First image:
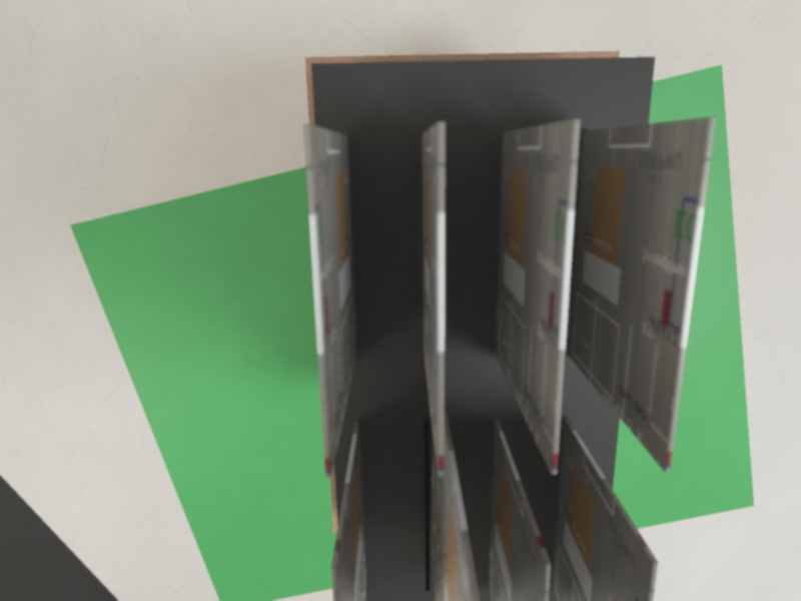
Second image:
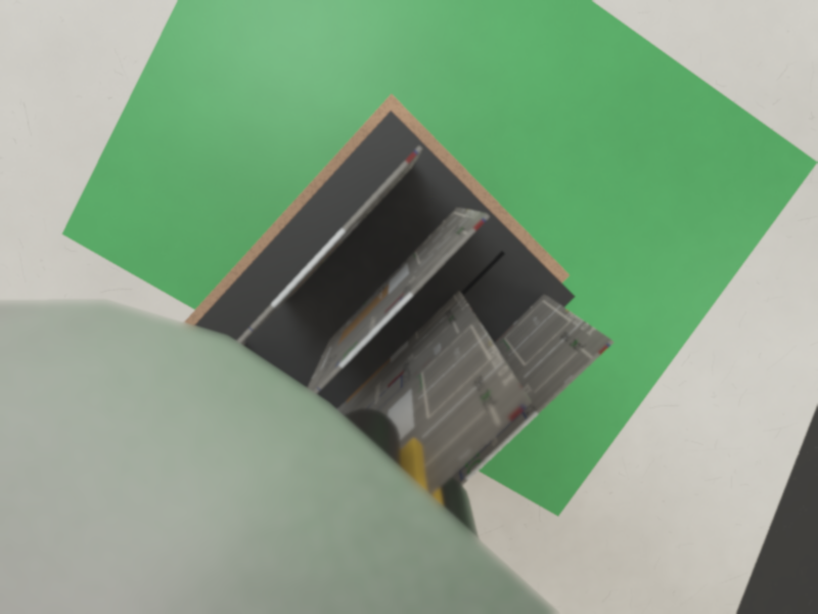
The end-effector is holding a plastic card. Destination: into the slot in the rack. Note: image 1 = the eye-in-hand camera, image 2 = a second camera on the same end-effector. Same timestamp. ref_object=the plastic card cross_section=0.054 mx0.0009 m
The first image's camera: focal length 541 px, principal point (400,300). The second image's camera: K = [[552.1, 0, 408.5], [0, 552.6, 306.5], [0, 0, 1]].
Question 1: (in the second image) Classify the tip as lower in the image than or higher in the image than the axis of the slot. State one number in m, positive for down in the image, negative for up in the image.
0.0107
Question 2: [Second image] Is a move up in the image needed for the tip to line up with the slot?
yes
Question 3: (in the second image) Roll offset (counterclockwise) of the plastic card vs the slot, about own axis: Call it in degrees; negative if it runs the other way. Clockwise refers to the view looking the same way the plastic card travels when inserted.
-1
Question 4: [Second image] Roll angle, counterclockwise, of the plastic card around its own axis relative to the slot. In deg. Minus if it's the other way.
-1
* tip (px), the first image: (434,458)
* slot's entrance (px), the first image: (427,509)
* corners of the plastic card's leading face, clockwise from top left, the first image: (434,367), (437,367), (434,541), (431,541)
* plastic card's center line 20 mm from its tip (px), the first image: (439,507)
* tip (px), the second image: (394,355)
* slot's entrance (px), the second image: (437,318)
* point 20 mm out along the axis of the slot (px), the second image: (443,335)
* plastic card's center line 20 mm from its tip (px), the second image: (393,377)
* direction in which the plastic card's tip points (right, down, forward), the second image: [-0.02, -0.20, 0.98]
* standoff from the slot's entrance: 0.0020 m
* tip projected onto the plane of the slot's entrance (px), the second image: (394,353)
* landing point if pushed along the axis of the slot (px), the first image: (433,454)
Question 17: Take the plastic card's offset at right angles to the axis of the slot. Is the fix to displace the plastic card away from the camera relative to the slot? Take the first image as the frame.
Yes
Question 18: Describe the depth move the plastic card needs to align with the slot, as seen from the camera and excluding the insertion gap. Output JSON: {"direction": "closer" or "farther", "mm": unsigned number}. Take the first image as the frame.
{"direction": "farther", "mm": 16.5}
